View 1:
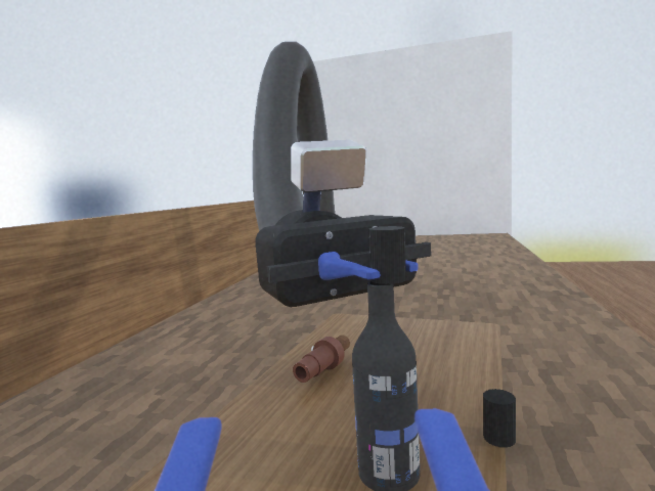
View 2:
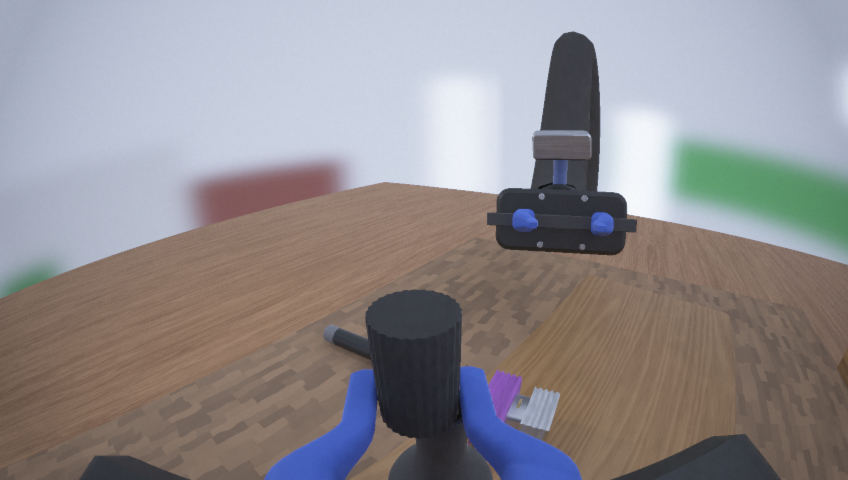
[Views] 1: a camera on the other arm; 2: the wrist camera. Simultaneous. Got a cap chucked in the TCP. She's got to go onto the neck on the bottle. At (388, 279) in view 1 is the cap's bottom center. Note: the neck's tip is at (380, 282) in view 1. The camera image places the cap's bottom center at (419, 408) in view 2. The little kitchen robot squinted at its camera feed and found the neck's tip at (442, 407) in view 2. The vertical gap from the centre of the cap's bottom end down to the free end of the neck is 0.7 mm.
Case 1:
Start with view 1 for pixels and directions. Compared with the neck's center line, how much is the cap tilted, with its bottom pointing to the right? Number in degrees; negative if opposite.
-1
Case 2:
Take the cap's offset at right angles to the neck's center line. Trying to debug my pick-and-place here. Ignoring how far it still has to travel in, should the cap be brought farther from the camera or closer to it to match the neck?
Closer
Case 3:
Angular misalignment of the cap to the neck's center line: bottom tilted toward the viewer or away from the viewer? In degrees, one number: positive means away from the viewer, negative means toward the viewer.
0
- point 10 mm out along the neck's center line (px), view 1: (379, 265)
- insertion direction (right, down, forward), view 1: [0.06, 0.99, 0.14]
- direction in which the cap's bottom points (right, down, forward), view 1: [0.05, 0.99, 0.15]
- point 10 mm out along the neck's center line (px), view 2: (442, 380)
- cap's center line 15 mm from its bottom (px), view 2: (416, 365)
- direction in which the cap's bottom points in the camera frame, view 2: [0.04, 0.95, 0.32]
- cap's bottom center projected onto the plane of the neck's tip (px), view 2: (419, 410)
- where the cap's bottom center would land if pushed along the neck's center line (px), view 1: (388, 281)
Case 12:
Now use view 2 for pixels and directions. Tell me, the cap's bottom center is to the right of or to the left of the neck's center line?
left
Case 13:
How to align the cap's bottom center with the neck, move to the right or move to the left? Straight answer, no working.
right
